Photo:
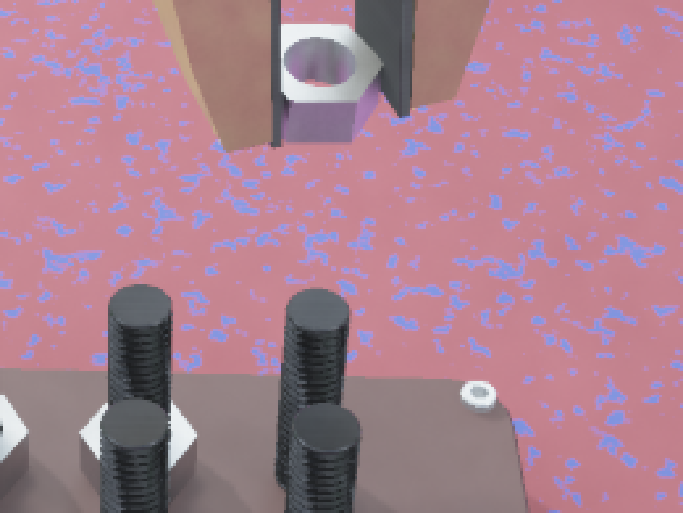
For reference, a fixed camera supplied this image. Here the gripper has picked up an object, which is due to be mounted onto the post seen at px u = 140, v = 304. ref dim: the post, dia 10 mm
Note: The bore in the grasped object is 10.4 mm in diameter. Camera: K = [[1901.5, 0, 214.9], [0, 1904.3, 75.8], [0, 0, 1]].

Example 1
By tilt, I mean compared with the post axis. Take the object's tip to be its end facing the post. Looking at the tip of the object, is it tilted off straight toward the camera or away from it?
Away

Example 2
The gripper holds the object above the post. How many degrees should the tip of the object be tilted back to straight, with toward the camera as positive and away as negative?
+8°

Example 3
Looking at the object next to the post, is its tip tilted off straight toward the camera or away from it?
Its tip is tilted off away from the camera.

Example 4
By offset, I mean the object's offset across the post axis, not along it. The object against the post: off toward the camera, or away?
away

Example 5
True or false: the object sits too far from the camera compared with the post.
True

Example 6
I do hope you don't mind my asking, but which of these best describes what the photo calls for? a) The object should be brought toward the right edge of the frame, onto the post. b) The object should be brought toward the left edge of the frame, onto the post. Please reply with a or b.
b

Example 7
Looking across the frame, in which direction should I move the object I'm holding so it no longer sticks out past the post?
To the left.

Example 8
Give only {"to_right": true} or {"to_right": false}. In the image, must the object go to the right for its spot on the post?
{"to_right": false}
